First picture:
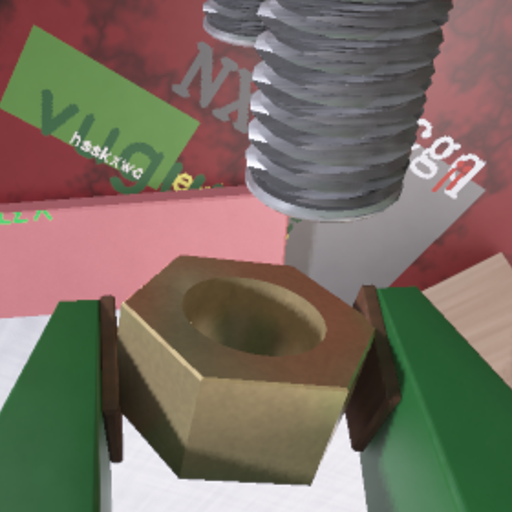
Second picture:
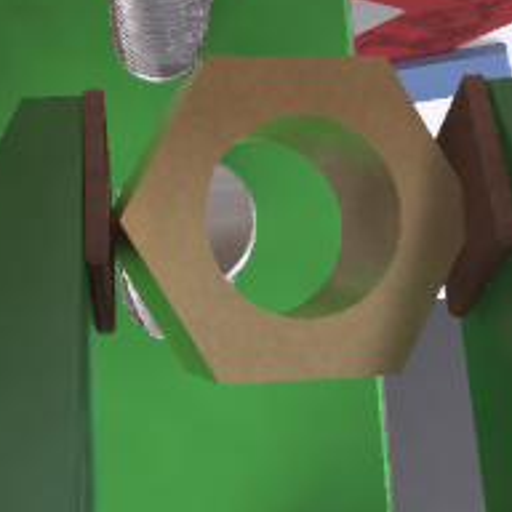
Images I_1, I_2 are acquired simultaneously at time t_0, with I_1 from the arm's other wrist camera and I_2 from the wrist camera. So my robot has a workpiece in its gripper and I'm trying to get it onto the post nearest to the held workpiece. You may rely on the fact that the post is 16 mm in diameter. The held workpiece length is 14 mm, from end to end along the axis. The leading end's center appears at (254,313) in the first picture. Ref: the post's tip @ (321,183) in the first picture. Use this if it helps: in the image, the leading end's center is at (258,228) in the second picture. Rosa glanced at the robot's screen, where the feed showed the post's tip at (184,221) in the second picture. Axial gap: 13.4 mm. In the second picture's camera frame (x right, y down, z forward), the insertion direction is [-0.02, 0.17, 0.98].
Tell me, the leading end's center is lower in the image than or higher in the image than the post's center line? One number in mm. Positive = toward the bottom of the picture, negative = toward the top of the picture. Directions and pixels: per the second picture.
3
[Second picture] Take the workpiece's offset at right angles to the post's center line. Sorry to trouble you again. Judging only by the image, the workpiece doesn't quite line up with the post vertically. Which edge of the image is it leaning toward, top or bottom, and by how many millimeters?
Bottom, 3 mm
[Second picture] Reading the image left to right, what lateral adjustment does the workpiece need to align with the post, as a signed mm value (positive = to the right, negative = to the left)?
-6 mm
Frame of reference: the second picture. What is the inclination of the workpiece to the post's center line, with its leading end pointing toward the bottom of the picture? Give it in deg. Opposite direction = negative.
-7
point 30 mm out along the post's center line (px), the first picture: (284,390)
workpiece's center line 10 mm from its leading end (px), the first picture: (235,384)
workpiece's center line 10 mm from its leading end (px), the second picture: (291,220)
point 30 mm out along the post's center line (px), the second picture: (199,141)
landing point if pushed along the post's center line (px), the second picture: (244,252)
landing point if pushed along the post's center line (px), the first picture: (266,205)
